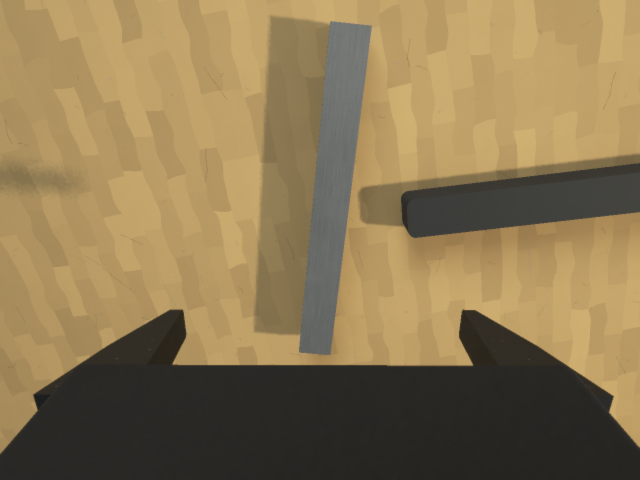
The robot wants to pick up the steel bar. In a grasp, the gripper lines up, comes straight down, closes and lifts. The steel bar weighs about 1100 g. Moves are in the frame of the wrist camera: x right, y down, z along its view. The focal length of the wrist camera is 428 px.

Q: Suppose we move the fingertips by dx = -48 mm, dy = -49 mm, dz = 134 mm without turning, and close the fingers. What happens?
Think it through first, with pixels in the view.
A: Open fingertips: [176, 215] and [328, 215]
Their height above the table: 8 mm
Way in: a finger hits the steel bar at [329, 216].
Answer: A finger hits the steel bar on the way in.

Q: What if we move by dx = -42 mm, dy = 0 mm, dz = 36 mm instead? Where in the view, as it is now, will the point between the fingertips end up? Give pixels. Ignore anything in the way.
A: [231, 307]

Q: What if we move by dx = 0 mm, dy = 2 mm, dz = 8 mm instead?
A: [322, 324]

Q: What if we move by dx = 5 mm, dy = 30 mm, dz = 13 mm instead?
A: [333, 389]

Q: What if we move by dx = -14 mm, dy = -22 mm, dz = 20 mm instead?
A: [289, 261]

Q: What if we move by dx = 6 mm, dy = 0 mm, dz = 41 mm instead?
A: [334, 306]

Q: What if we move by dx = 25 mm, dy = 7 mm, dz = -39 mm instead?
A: [406, 372]

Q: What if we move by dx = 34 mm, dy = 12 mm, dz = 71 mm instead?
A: [383, 319]
